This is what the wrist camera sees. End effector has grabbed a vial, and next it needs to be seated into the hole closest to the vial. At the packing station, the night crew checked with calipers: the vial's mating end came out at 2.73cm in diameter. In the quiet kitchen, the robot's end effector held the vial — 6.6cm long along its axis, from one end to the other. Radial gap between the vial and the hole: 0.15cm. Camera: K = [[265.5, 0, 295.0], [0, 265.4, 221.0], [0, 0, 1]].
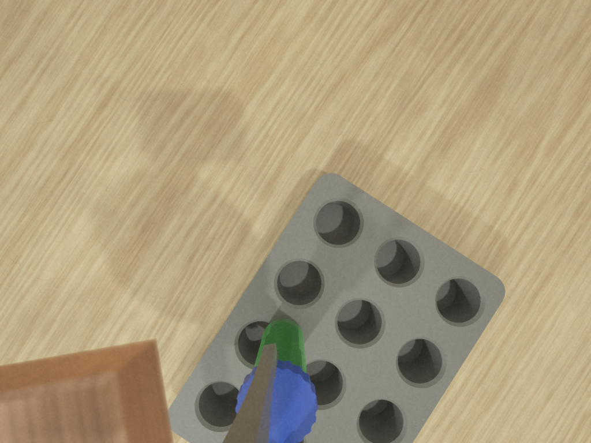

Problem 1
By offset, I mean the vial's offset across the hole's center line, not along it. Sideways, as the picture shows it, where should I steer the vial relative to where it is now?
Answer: Further left
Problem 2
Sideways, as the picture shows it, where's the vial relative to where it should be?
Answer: Too far right
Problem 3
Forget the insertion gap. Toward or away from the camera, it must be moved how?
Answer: Away from the camera
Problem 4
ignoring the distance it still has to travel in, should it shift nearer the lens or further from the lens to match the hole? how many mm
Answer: further from the lens, 8.1 mm
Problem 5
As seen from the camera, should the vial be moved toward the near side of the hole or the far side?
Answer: far
